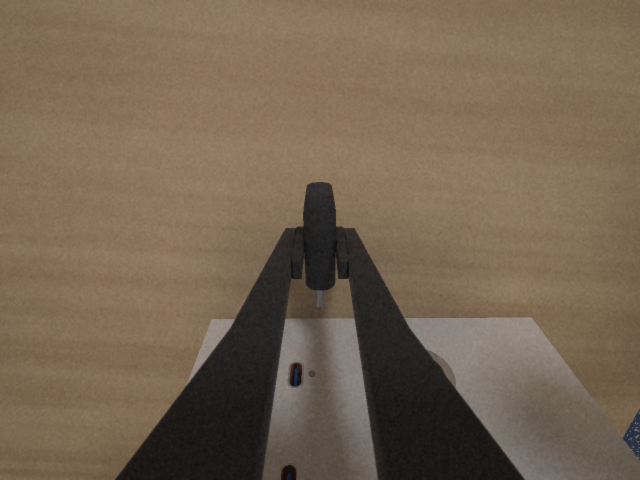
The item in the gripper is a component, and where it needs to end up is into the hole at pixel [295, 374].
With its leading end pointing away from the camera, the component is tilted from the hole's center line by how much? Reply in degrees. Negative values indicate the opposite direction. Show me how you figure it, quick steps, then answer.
Leading end at [320, 298]
30 mm back along its center line: [319, 206]
If it were straight, that would be at [320, 200]
The difference has a component of 5.1 px nearer to the camera
At about 1.43 px/mm, that's 5.1 / 1.43 = 3.6 mm
Its rear end leans asin(3.6 / 30) = 7° that way, so its leading end points further from the camera
So: 7

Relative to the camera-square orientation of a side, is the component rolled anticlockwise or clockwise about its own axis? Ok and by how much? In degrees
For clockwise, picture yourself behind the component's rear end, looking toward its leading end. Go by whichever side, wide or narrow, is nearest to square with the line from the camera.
0°

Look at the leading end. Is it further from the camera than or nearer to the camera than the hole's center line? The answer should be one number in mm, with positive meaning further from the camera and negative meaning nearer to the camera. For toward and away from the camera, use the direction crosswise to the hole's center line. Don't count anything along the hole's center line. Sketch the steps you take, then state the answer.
Leading end at [320, 298], hole at [295, 374]
Gap along the axis ≈ 16.6 mm
Pushed straight in, it lands at [320, 343]
Its miss has a component of 29.8 px further from the camera
Scale that way ≈ 2.38 px/mm
Offset = 29.8 / 2.38 = 12.5 mm
So: 12.5

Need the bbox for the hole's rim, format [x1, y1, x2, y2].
[289, 363, 302, 386]

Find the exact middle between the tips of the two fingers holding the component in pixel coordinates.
[320, 234]

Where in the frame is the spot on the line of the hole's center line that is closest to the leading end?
[293, 326]
